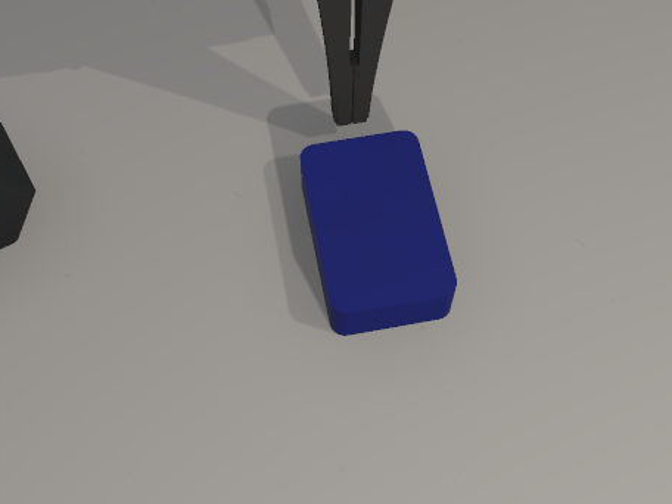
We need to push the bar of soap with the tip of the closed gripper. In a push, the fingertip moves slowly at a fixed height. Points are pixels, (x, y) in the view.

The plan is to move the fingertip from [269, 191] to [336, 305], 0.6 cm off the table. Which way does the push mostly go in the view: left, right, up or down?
down

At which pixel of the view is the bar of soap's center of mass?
[374, 230]

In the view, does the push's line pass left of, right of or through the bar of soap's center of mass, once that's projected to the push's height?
Left of it

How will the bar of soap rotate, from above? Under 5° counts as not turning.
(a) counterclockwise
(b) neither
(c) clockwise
a
